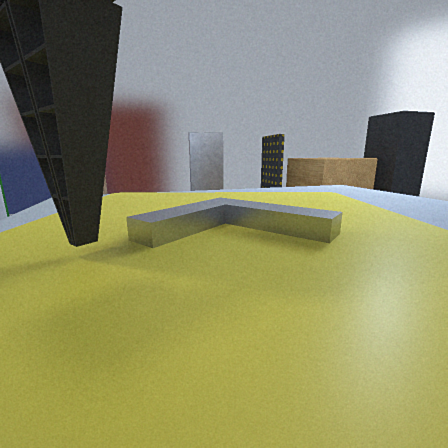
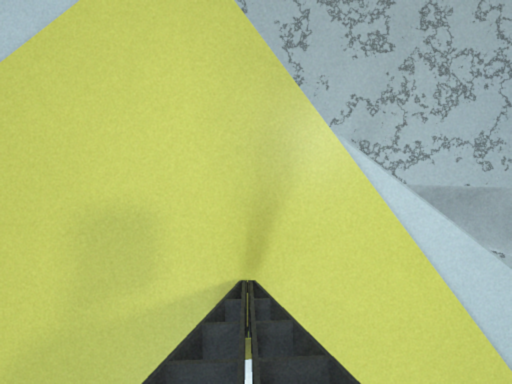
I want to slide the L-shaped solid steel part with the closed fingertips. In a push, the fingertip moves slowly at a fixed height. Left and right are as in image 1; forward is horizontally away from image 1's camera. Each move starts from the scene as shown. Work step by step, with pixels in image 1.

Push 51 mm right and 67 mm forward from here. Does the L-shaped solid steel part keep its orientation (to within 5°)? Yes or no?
Center of mass: (232, 217)
Path: (83, 242) to (185, 216)
Looking along the push, its line passes 36 mm left of the center of mass.
Pushing on the left turns it clockwise.
Answer: No

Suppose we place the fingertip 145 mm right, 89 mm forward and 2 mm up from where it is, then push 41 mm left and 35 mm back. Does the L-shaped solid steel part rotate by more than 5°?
Center of mass: (232, 217)
Path: (289, 209) to (249, 217)
Looking along the push, its line passes 13 mm left of the center of mass.
Pushing on the left turns it clockwise.
Answer: Yes

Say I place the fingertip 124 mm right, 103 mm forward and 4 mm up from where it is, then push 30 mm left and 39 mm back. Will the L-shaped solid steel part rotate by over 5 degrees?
Center of mass: (232, 217)
Path: (265, 203) to (236, 212)
The line of the push goes through the center of mass.
That leaves almost no lever to turn it.
Answer: No

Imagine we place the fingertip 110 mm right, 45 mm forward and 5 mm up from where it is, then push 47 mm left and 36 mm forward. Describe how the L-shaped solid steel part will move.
Center of mass: (232, 217)
Path: (258, 216) to (200, 207)
The line of the push goes through the center of mass.
That leaves almost no lever to turn it.
Answer: It slides along with almost no turn.

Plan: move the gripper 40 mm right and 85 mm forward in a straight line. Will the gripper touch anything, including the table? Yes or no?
Path of the gripper's tip: (83, 242) to (176, 212)
Height above the table: 8 mm to 8 mm
After 27 mm, a finger hits the L-shaped solid steel part at (127, 216).
Answer: Yes
